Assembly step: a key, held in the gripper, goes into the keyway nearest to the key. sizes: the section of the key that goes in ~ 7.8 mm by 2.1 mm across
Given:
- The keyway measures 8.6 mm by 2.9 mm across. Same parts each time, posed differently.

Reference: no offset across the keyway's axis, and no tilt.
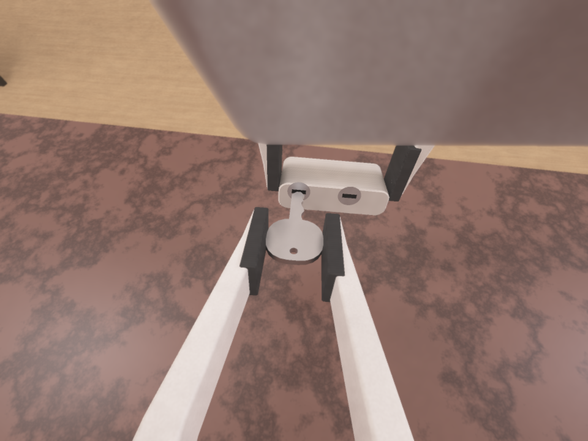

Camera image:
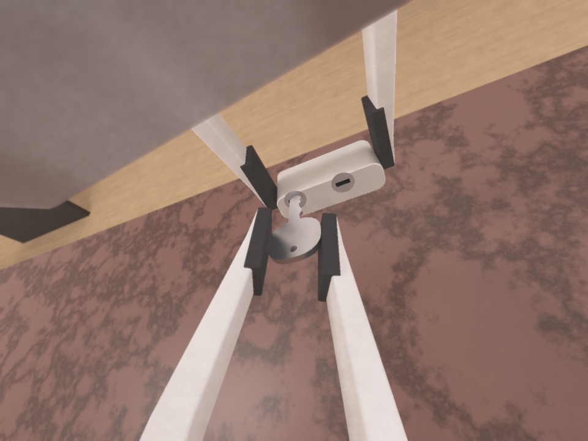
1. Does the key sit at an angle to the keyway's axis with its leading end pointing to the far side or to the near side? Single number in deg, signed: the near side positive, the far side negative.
-3
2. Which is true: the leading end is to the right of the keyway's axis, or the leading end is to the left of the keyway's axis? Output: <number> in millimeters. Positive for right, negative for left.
0.9
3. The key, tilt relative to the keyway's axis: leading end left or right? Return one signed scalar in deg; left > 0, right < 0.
-4
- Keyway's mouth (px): (295, 200)
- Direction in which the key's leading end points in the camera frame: [0.03, -0.60, 0.80]

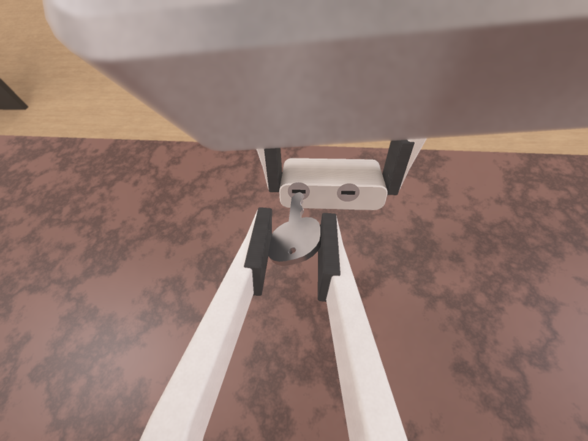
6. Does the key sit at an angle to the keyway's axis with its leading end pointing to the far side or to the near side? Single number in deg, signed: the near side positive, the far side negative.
-1
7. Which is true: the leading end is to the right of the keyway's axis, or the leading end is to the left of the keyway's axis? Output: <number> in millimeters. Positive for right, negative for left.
0.0
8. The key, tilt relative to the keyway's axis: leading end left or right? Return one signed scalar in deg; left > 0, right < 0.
0
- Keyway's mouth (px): (298, 191)
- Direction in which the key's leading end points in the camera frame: [0.06, -0.66, 0.75]
